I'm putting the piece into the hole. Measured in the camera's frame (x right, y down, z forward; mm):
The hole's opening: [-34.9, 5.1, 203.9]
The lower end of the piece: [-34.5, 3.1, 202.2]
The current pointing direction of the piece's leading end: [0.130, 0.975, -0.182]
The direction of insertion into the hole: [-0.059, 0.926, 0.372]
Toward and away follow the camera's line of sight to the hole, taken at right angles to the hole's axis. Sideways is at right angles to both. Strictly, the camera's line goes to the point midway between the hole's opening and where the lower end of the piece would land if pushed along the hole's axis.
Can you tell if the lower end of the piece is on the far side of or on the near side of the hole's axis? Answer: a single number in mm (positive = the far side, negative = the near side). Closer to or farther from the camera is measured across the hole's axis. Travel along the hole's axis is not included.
-1
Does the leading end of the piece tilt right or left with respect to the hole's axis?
Right
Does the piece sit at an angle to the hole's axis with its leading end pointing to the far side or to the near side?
Near side
